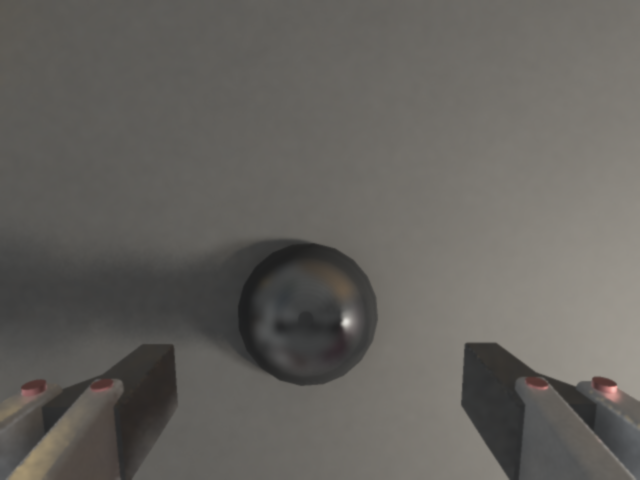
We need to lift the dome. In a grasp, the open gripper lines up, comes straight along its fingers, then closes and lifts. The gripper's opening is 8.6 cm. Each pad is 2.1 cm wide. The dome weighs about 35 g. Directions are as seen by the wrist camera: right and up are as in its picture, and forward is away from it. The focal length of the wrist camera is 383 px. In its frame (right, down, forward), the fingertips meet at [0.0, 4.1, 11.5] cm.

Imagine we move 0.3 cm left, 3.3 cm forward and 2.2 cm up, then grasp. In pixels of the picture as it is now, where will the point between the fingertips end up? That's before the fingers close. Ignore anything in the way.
[311, 288]

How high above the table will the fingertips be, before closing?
2.2 cm

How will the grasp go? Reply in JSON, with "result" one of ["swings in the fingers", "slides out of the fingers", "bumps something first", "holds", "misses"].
{"result": "slides out of the fingers"}

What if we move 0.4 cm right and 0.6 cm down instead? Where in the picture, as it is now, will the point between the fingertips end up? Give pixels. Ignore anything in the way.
[331, 394]

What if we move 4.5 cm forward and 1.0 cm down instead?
[319, 360]

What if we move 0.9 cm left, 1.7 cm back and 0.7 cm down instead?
[283, 424]

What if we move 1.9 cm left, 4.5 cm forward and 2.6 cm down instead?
[274, 400]
